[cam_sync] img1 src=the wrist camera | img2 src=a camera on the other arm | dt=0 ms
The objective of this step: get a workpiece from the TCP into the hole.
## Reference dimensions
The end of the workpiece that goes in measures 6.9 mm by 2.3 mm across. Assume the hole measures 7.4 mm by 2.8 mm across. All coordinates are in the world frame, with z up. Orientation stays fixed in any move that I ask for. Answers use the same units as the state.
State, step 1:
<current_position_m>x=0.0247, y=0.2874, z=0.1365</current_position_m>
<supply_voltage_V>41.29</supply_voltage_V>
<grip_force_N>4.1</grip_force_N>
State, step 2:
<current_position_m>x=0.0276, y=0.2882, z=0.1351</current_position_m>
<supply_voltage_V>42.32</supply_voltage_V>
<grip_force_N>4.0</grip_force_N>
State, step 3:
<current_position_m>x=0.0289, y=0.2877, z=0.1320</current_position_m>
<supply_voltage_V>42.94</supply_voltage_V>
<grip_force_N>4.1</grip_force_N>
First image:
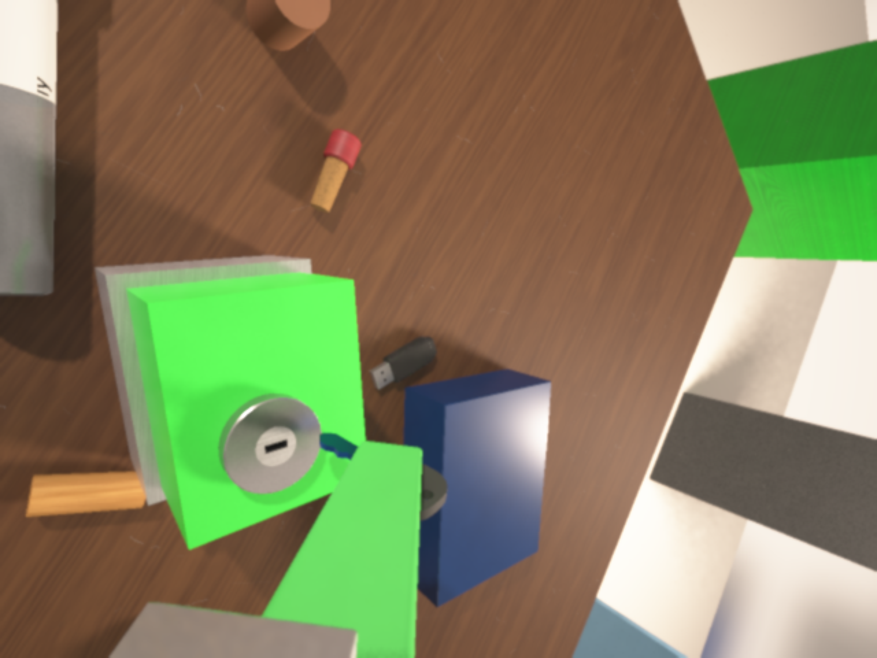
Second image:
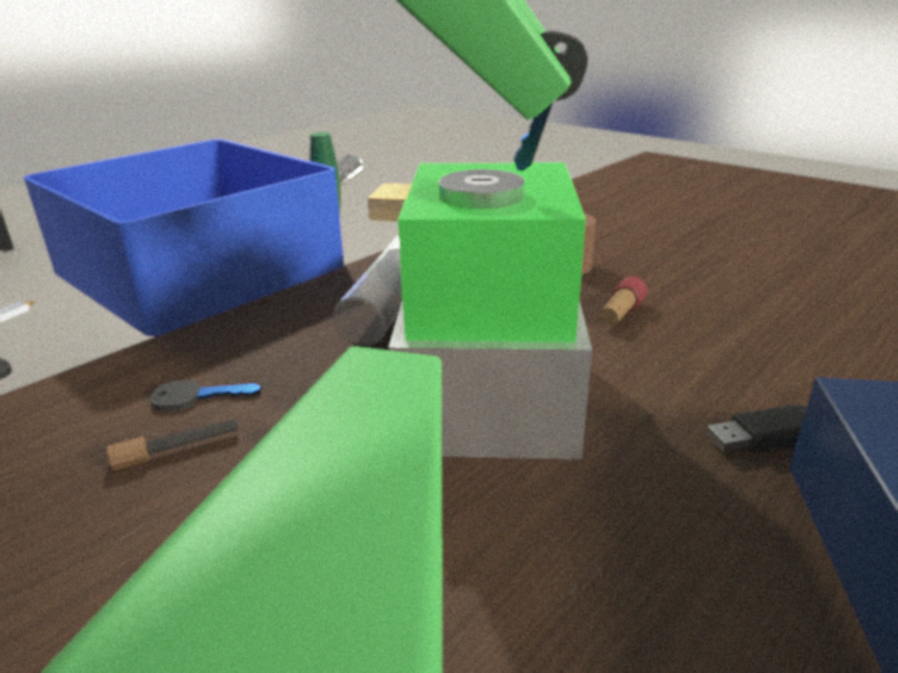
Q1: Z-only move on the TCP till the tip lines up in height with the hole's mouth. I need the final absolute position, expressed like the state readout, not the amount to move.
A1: x=0.0289, y=0.2877, z=0.1283
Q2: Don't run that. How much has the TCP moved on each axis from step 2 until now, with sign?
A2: x=0.0013, y=-0.0005, z=-0.0031
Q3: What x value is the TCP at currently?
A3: 0.0289
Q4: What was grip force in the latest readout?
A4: 4.1 N
